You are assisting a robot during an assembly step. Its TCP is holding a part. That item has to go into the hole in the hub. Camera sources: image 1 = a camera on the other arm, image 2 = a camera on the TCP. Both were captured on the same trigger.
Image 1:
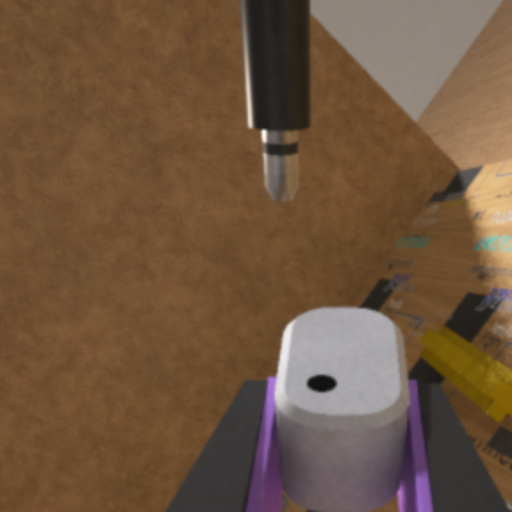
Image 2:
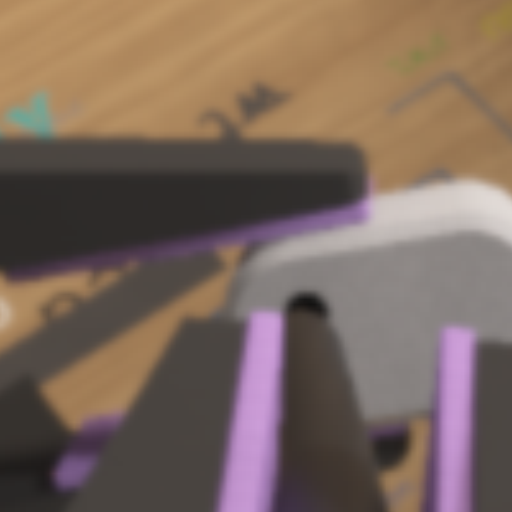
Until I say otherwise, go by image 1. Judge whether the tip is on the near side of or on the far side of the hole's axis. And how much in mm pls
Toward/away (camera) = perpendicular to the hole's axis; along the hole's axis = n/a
1 mm to the far side
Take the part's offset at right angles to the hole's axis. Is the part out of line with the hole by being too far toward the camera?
No
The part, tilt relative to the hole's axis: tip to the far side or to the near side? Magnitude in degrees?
6 degrees to the near side
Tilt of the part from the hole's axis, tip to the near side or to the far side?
Near side
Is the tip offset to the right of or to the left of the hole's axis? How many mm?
4 mm left
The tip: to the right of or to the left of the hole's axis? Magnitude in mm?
4 mm left
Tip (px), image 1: (282, 198)
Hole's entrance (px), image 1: (321, 383)
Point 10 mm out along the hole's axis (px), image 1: (321, 314)
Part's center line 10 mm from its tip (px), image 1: (278, 91)
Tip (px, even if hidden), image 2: (294, 332)
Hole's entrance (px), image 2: (306, 313)
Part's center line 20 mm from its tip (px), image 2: (307, 405)
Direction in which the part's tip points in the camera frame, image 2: [-0.08, -0.32, 0.94]
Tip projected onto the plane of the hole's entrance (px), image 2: (309, 264)
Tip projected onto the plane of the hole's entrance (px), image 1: (290, 378)
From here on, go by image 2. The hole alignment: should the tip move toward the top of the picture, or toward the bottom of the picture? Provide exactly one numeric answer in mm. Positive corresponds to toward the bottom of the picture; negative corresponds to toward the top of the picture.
4
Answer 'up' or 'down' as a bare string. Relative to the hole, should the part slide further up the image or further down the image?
down
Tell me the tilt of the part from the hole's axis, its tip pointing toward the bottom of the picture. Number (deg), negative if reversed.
1
